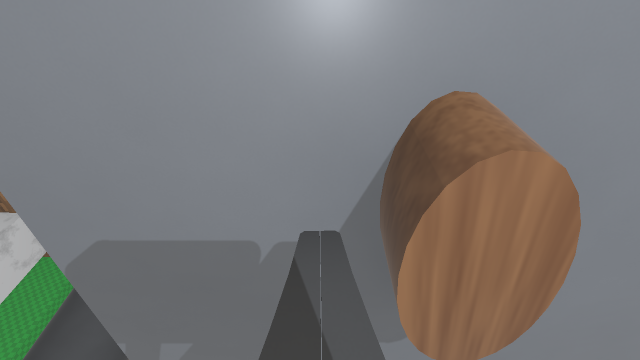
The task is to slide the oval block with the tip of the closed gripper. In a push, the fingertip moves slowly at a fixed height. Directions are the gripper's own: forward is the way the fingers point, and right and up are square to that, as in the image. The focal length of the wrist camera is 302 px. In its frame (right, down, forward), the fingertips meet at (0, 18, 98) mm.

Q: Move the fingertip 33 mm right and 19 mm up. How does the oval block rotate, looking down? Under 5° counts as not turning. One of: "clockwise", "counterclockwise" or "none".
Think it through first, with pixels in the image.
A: The push goes from (320, 235) to (436, 188).
In the image, it goes mostly right.
The center of mass is at (458, 251). Projected to the push's height, it's at (460, 255).
The push's line passes above the center of mass.
Pushing right, above the center of mass, turns it clockwise.
Answer: clockwise
